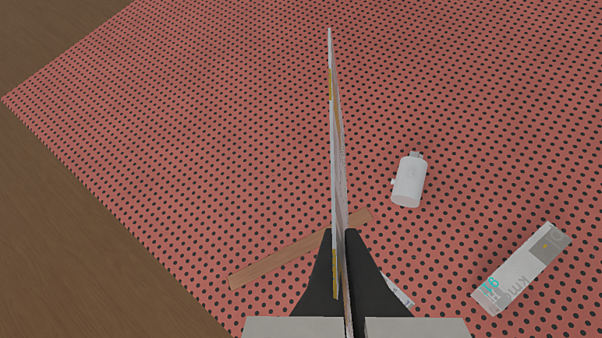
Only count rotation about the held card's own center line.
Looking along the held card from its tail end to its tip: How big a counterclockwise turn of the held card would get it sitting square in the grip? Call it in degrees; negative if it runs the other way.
-8
